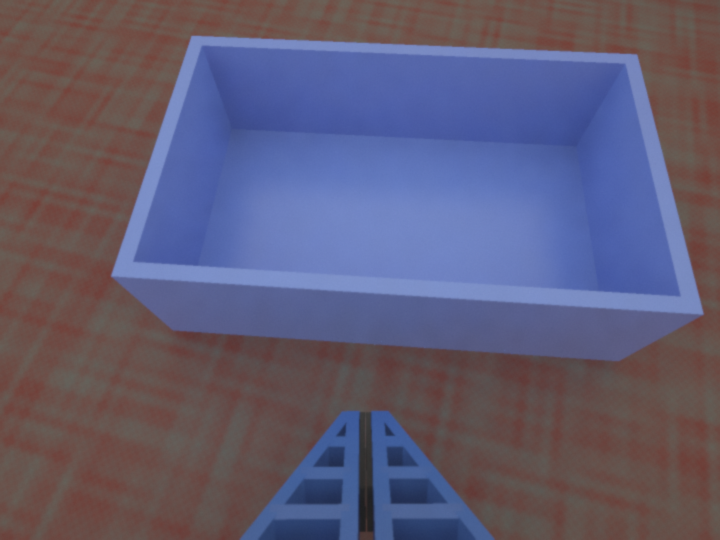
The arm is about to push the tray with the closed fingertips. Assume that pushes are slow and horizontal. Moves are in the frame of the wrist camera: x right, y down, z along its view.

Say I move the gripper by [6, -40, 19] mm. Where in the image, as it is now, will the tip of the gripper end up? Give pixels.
[386, 273]

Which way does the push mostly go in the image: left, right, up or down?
up

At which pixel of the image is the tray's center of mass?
[399, 205]

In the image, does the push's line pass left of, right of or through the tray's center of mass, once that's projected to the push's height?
Through it

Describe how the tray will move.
It slides along with almost no turn.
